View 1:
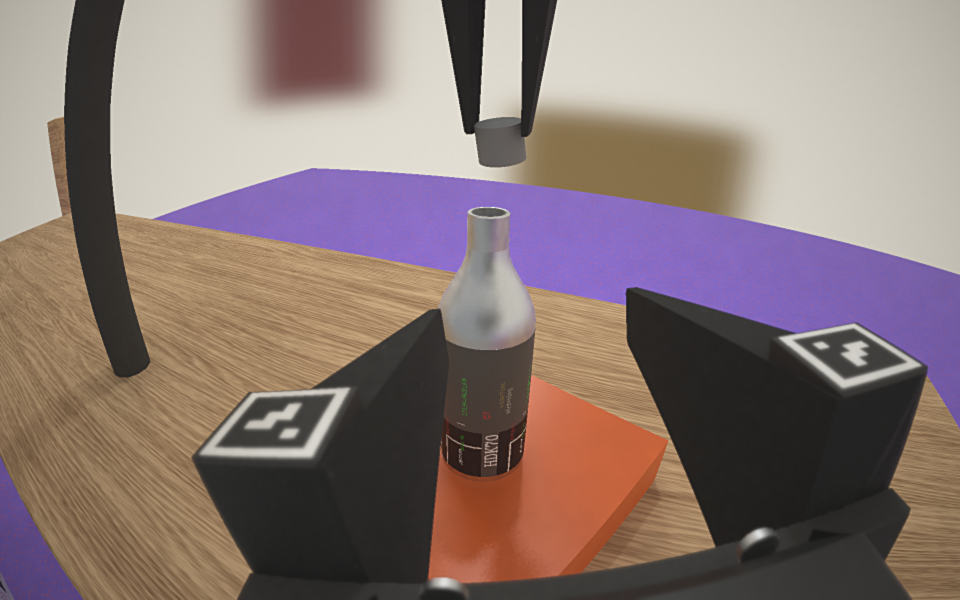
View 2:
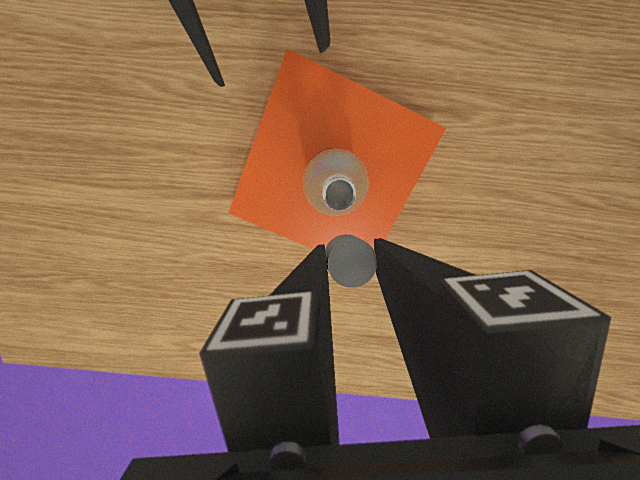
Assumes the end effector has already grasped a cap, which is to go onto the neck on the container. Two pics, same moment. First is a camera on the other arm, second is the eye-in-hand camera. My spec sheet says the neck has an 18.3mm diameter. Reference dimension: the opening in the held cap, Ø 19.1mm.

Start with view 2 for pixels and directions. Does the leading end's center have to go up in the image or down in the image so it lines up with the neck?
Up
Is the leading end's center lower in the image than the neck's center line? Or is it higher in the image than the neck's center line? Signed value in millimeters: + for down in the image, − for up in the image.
28.9
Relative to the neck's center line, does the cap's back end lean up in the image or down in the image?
Up
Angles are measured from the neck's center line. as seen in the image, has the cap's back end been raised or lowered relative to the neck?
it's been raised.
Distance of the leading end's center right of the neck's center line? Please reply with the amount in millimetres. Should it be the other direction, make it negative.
2.8
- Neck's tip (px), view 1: [488, 212]
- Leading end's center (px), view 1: [502, 160]
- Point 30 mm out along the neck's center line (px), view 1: [490, 142]
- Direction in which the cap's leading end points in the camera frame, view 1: [0.13, 0.82, 0.56]
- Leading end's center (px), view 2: [345, 256]
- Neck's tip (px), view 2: [339, 194]
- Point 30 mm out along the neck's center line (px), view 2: [343, 204]
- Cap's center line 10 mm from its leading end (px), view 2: [349, 259]
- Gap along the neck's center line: 18.3 mm
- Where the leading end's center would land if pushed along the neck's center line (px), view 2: [343, 244]
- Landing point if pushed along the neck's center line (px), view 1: [501, 197]
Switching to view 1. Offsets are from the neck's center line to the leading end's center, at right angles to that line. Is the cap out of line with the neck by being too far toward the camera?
No
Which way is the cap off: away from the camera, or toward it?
away
